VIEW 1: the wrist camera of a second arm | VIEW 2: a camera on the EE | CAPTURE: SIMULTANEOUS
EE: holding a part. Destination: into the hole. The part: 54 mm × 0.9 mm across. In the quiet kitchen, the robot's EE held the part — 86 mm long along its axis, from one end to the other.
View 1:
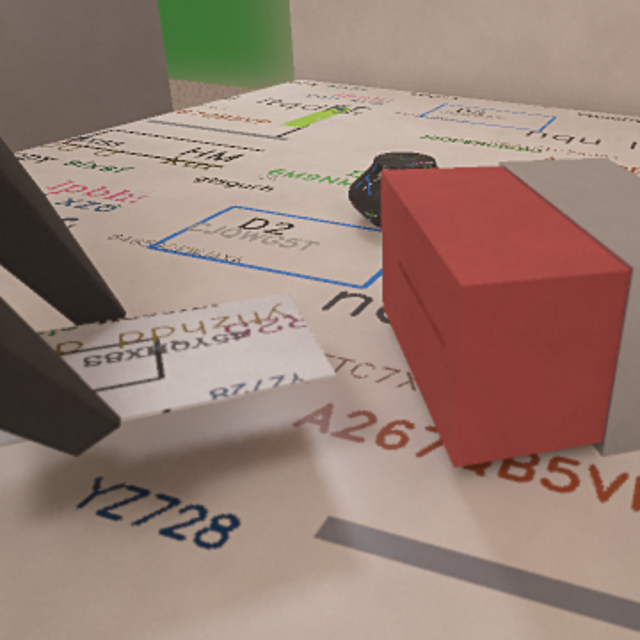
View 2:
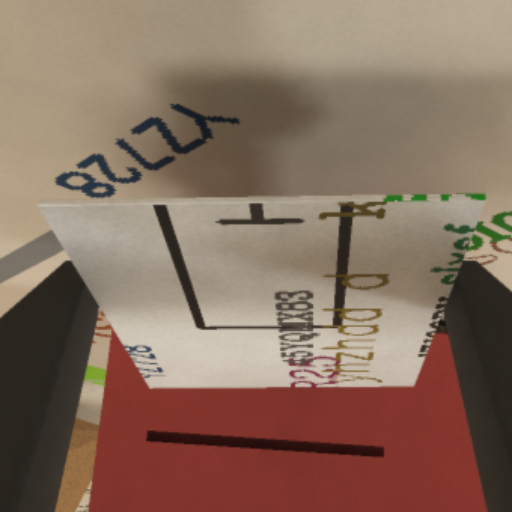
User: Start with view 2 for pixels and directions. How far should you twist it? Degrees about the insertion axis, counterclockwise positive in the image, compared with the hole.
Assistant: -3

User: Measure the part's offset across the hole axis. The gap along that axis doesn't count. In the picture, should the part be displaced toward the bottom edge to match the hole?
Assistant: Yes

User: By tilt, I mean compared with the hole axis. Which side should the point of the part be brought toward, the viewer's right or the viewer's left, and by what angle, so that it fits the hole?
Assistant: The viewer's left, 8°
